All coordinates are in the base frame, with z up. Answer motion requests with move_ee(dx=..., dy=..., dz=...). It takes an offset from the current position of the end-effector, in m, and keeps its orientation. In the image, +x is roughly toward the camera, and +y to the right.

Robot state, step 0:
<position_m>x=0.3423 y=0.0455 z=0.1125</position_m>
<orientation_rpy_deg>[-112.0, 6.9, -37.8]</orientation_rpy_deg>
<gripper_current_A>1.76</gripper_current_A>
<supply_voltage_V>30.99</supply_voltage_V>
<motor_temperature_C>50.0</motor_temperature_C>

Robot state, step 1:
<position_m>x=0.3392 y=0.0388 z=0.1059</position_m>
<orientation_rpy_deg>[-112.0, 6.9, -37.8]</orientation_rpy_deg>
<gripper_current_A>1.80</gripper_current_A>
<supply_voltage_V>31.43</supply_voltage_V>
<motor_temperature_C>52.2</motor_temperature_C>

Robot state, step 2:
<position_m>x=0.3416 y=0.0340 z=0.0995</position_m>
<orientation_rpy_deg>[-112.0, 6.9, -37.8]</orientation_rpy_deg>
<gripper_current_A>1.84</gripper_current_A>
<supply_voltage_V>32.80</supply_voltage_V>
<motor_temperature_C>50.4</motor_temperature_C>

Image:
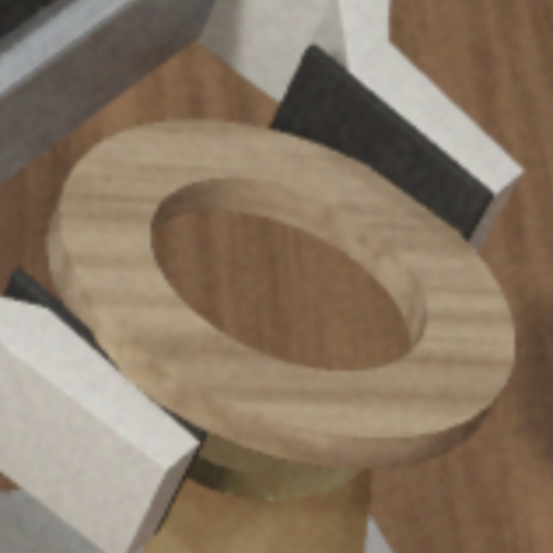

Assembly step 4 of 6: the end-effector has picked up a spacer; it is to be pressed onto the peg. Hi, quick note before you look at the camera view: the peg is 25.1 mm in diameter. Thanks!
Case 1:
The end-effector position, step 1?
x=0.3392 y=0.0388 z=0.1059
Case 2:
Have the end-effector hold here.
move_ee(dx=0.0000, dy=0.0000, dz=0.0000)
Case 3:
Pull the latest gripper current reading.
1.84 A
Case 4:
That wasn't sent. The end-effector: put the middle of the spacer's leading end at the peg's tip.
move_ee(dx=-0.0009, dy=0.0000, dz=-0.0156)
